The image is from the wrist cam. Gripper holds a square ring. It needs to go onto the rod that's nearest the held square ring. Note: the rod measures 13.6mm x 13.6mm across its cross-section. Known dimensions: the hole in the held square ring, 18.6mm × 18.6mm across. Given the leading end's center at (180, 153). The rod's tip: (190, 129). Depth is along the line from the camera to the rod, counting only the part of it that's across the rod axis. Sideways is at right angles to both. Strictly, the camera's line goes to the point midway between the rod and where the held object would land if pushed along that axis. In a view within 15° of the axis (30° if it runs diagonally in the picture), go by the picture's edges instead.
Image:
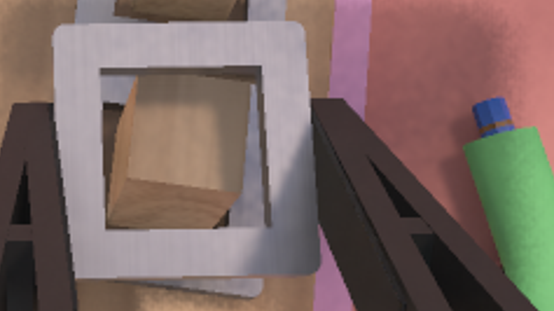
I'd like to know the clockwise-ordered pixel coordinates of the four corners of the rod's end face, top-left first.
(139, 67), (252, 82), (242, 193), (126, 177)
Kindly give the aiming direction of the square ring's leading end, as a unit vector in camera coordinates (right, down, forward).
[-0.01, 0.24, 0.97]
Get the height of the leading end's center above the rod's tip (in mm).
3.0 mm
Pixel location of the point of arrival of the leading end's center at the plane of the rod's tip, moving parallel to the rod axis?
(176, 159)
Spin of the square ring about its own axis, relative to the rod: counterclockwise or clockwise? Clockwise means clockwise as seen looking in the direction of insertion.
Counterclockwise
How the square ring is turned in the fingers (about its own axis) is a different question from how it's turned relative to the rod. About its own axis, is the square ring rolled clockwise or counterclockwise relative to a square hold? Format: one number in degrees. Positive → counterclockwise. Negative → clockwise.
0.0
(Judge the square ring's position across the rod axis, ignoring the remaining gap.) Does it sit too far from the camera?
No.
